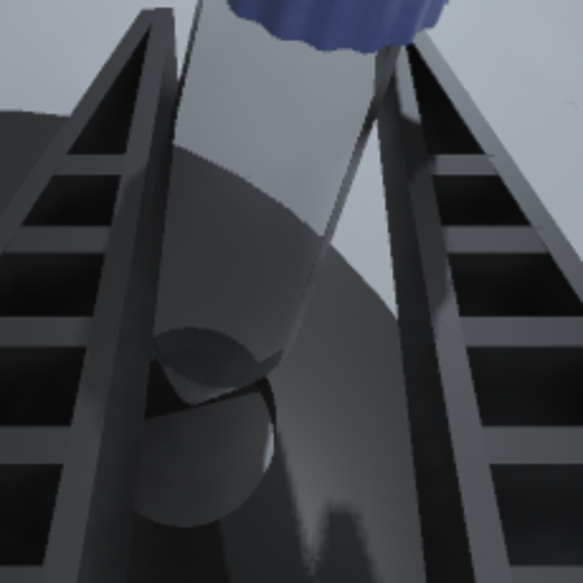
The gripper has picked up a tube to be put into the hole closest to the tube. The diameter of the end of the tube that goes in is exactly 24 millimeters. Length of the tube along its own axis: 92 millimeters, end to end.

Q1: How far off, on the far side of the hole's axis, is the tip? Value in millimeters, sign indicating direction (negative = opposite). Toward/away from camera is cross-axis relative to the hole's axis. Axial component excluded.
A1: 3.2
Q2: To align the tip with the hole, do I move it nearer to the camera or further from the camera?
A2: nearer
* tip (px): (193, 381)
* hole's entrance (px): (189, 418)
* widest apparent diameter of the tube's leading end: 44 px
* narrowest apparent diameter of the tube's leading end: 39 px
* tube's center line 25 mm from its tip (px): (223, 278)
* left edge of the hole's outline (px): (100, 414)
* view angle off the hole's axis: 27.0°
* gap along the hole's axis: 3.3 mm
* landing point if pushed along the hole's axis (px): (192, 394)
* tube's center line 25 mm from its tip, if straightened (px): (200, 275)
